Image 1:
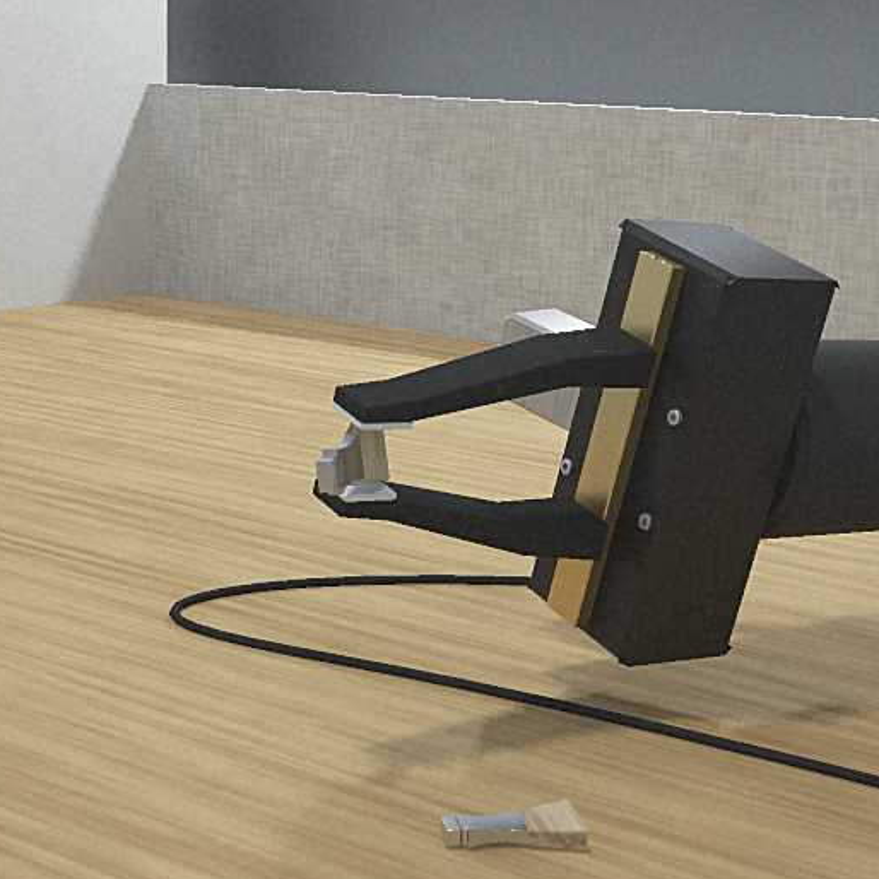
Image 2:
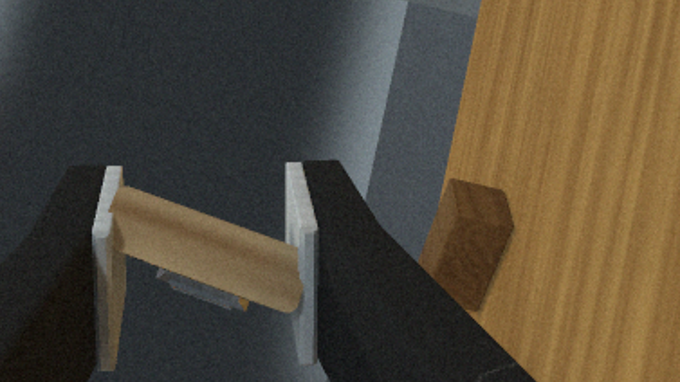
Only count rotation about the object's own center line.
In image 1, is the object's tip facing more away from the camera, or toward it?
toward
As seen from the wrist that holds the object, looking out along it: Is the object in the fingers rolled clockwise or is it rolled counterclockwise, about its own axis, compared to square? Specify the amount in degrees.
clockwise, 21°
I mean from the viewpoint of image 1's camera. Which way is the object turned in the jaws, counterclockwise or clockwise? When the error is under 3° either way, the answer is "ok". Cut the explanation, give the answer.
counterclockwise
